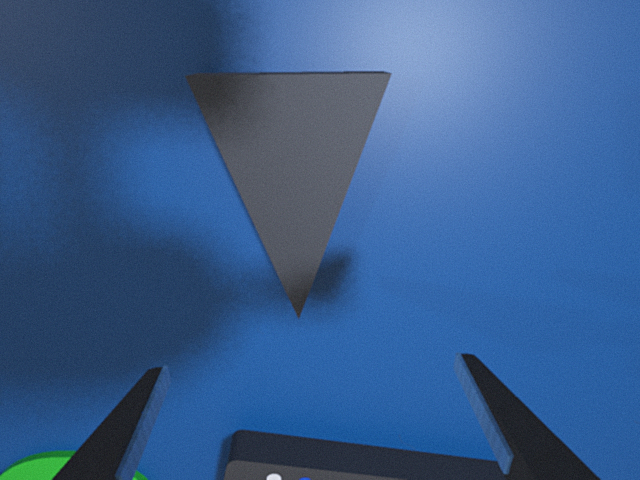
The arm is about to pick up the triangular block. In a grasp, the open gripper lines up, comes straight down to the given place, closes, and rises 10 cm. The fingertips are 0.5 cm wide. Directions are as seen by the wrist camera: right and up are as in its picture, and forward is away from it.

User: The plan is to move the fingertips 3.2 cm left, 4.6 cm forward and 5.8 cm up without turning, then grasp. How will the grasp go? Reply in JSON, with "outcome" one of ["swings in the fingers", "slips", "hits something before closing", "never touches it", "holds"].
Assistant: {"outcome": "hits something before closing"}

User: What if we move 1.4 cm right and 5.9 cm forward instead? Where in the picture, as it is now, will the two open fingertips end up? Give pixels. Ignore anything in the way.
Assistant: (261, 323) and (438, 315)

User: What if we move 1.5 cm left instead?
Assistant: (108, 373) and (394, 360)
